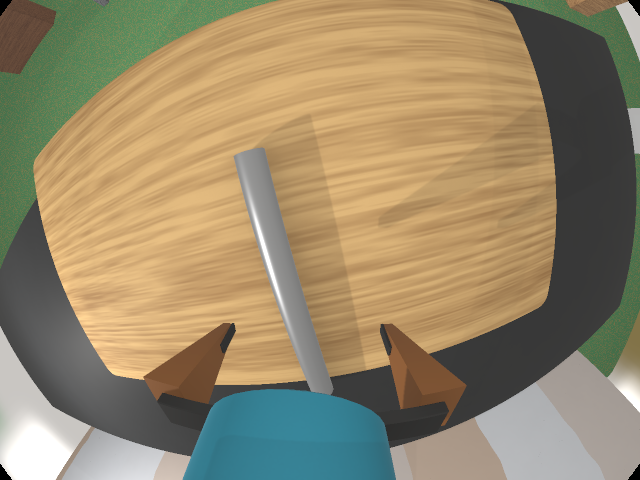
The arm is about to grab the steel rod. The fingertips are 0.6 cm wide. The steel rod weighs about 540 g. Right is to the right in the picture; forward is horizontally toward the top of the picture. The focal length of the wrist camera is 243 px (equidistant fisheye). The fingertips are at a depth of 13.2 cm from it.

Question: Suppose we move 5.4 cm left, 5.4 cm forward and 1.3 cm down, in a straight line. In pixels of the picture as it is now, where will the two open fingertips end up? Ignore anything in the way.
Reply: (157, 232) and (284, 229)

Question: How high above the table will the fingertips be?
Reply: 3.7 cm

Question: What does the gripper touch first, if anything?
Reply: Nothing

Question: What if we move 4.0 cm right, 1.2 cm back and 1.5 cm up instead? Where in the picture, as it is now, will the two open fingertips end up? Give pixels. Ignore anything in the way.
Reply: (301, 362) and (446, 351)

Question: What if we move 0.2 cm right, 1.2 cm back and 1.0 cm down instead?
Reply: (246, 332) and (377, 333)

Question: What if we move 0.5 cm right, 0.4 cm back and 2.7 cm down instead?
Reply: (255, 309) and (379, 309)

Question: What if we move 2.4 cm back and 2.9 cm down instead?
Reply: (252, 330) and (368, 330)

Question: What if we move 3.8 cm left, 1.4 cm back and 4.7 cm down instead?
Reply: (212, 303) and (316, 307)

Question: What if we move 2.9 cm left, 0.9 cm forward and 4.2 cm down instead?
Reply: (215, 281) and (328, 283)

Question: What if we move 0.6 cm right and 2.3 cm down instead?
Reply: (254, 308) and (382, 307)

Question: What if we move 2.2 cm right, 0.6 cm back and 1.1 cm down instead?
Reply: (275, 326) and (408, 322)
